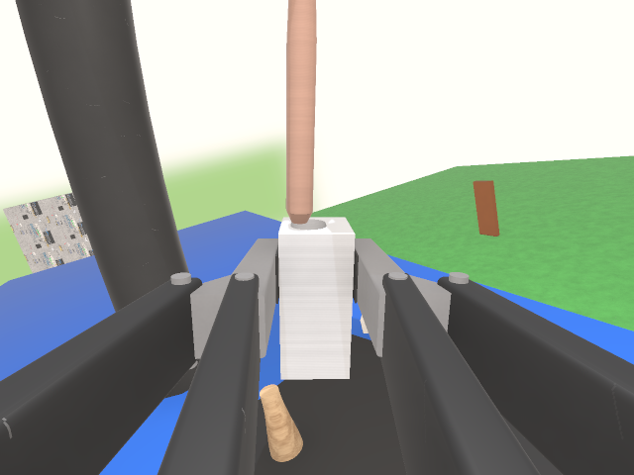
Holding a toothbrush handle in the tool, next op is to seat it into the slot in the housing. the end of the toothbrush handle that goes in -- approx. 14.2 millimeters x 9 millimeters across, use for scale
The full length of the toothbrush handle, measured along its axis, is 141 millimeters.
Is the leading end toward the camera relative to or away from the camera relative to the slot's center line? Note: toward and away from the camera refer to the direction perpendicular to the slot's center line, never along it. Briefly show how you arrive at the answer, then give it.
Leading end at [299, 221], slot at [308, 224]
Gap along the axis ≈ 2.1 mm
Pushed straight in, it lands at [299, 226]
Its miss has a component of 2.8 px toward the camera
Scale that way ≈ 0.61 px/mm
Offset = 2.8 / 0.61 = 4.6 mm
Answer: toward
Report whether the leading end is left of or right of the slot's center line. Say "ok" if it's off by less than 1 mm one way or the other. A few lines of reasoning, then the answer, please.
Leading end at [299, 221], slot at [308, 224]
Gap along the axis ≈ 2.1 mm
Pushed straight in, it lands at [299, 226]
Its miss has a component of 9.4 px left
Scale that way ≈ 2.76 px/mm
Offset = 9.4 / 2.76 = 3.4 mm
Answer: left
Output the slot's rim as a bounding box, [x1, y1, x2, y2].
[290, 219, 326, 229]
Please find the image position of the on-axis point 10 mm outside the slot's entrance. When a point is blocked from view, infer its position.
[308, 197]
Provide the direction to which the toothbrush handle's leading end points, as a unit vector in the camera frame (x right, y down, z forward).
[-0.03, 0.96, 0.27]
